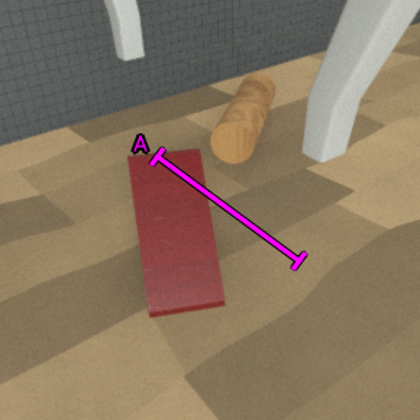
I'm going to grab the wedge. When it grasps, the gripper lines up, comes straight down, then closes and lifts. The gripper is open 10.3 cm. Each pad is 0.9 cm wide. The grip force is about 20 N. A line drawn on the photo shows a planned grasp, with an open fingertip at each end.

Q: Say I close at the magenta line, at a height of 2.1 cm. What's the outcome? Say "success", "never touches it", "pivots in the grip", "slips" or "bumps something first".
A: slips
